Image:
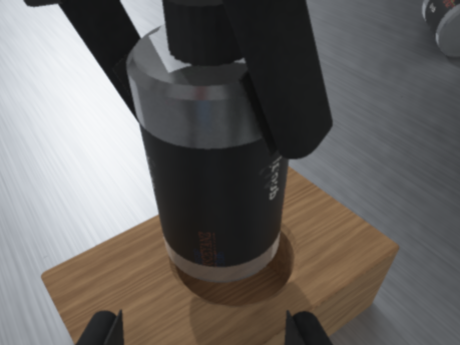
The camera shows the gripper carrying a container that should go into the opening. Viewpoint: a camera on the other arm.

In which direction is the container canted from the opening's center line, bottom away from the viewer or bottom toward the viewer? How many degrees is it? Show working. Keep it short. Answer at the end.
If it were straight, the container would be seen about 41° from end-on
It's seen about 40° from end-on
Its back end leans 41 - 40 = 1° toward the viewer, so its bottom points away from the viewer
Final answer: Away, 1°
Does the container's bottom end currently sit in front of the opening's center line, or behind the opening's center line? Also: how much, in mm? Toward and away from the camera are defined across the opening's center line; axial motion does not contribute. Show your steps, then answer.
Bottom at (221, 238), opening at (233, 251)
Gap along the axis ≈ 12.0 mm
Pushed straight in, it lands at (222, 258)
Its miss has a component of 7.2 px toward the viewer
Scale that way ≈ 1.96 px/mm
Offset = 7.2 / 1.96 = 3.7 mm
Final answer: In front, 3.7 mm
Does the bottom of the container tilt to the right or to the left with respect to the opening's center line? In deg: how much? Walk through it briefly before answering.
Bottom at (221, 238)
50 mm back along its center line: (216, 121)
If it were straight, that would be at (218, 119)
The difference has a component of 2.3 px to the left
At about 3.62 px/mm, that's 2.3 / 3.62 = 0.6 mm
Its back end leans asin(0.6 / 50) = 1° that way, so its bottom points to the right
Final answer: Right, 1°
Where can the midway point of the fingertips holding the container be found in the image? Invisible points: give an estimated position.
(218, 122)
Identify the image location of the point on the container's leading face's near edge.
(221, 280)
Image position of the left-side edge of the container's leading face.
(171, 239)
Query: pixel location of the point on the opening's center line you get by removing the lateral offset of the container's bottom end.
(233, 231)
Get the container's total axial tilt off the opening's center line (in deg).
1°
